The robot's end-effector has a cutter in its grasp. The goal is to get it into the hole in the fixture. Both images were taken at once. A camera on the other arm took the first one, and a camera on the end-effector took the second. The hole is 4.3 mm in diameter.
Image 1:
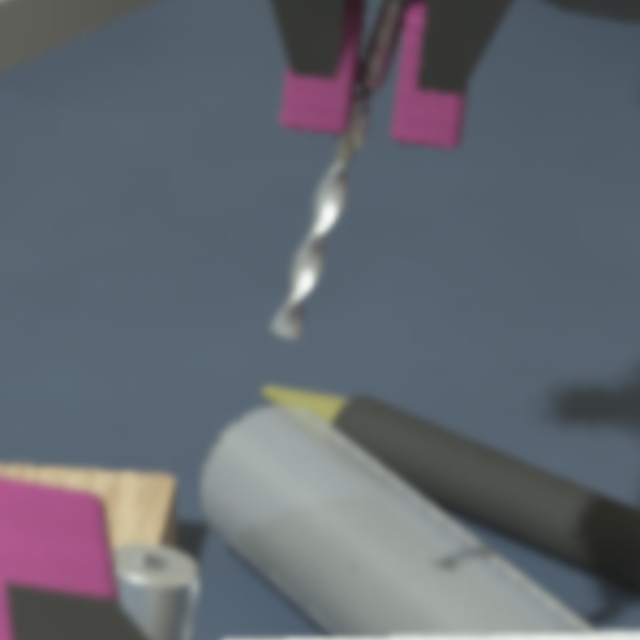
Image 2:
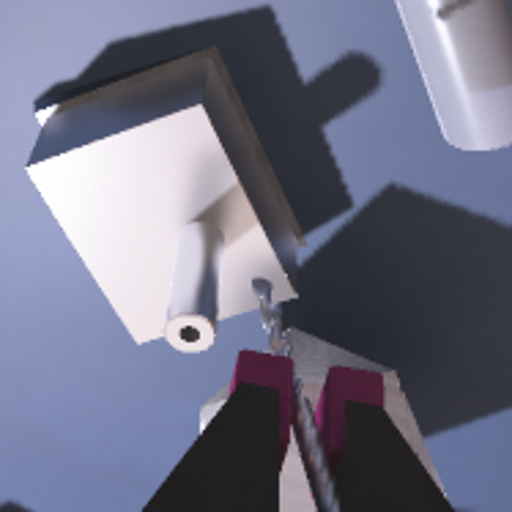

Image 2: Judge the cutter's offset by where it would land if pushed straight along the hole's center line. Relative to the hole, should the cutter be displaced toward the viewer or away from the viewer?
Away from the viewer
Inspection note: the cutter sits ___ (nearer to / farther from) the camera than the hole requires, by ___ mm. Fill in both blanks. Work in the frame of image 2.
Nearer to, 30 mm
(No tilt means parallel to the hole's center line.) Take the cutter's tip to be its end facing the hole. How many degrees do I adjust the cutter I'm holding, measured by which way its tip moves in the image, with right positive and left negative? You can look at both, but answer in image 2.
10°
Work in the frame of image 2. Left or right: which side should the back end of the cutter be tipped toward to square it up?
Left
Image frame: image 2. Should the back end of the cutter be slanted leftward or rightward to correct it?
It should be slanted leftward.
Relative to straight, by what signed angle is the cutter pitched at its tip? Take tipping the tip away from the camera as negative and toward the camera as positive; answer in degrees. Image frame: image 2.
-8°
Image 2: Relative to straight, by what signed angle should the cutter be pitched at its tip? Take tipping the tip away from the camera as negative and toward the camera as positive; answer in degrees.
+8°
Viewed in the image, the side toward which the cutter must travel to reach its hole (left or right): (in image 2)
Left
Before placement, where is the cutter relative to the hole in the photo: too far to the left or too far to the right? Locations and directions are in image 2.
It's too far to the right.
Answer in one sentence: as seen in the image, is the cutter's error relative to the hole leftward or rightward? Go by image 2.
Its error is rightward.
